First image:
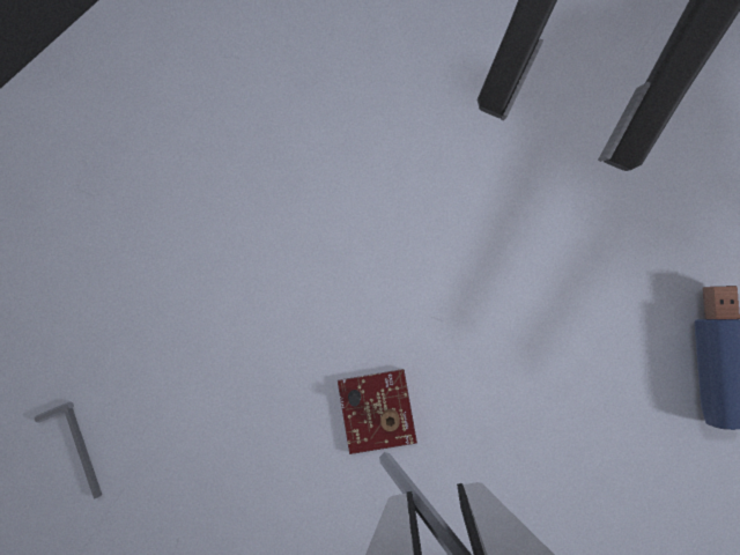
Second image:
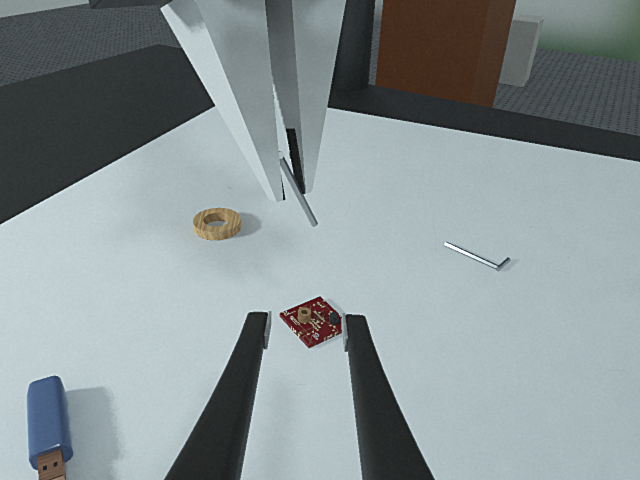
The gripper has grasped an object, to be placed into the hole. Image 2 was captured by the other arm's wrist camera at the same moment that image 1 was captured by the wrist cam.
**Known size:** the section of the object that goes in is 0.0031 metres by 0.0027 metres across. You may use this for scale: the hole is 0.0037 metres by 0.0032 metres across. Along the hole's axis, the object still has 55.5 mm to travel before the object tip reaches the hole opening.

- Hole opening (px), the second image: (304,311)
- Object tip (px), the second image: (315,224)
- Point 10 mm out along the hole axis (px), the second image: (304,296)
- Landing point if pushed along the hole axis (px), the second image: (311,318)
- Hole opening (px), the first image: (390,421)
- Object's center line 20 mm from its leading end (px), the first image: (424,508)
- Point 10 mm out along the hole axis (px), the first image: (390,429)
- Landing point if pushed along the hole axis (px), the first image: (386,404)

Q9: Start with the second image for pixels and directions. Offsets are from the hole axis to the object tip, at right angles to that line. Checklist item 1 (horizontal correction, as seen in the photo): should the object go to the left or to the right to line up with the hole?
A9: Left
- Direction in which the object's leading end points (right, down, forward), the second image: [0.39, 0.76, 0.52]

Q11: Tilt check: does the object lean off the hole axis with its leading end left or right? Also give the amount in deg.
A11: 25° right

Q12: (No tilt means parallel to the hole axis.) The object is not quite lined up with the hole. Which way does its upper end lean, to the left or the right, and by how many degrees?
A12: To the left, 25°
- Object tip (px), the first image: (384,457)

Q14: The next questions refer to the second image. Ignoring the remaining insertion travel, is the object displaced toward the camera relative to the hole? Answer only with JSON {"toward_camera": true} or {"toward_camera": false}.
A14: {"toward_camera": true}

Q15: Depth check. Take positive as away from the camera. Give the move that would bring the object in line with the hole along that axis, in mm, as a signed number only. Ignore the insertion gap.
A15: +5.1
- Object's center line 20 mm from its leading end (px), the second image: (296,188)

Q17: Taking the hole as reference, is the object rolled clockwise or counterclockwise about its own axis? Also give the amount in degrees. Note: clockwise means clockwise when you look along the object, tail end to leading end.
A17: Unclear from this view: somewhere between 11° clockwise and 21° counterclockwise. I'd look again from closer, or from another side.
